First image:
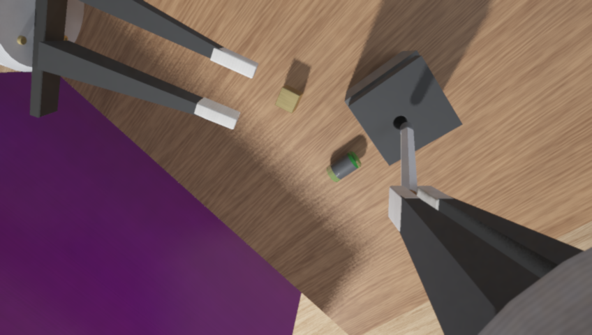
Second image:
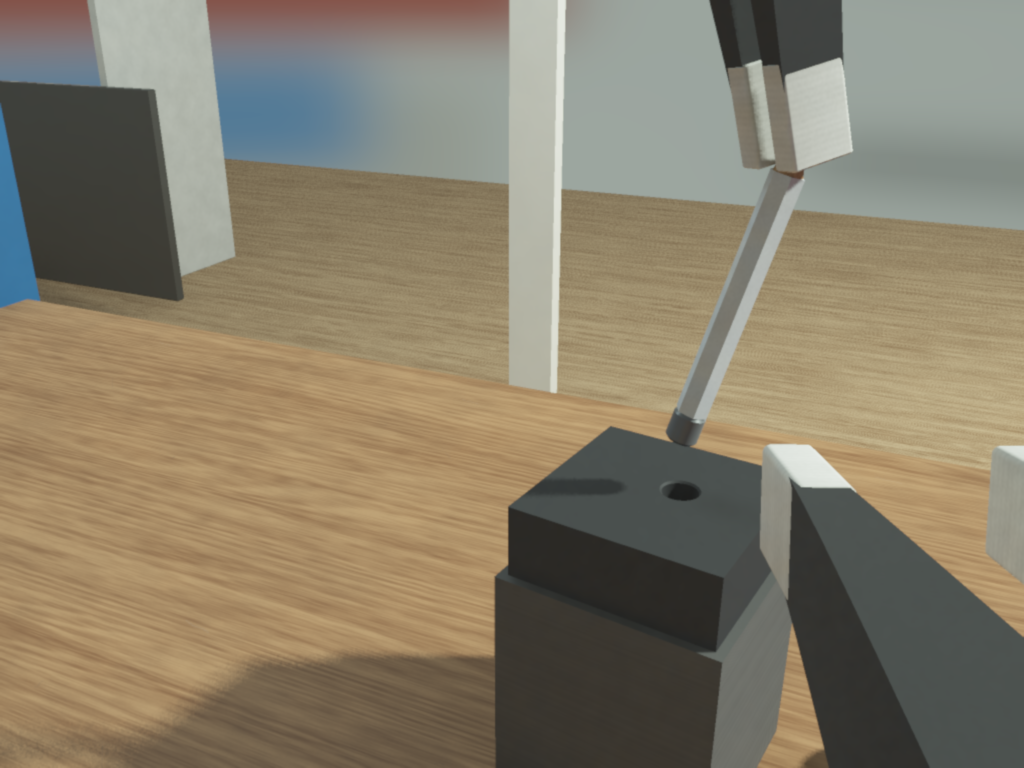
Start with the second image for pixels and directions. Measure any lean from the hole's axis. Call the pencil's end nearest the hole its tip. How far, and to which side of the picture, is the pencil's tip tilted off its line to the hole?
16° to the left

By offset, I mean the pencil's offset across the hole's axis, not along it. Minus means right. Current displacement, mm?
1 mm

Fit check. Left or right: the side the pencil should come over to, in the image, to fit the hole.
Right

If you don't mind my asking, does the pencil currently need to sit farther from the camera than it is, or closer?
closer

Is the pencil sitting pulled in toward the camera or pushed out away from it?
Pushed out away from the camera, 2 mm.
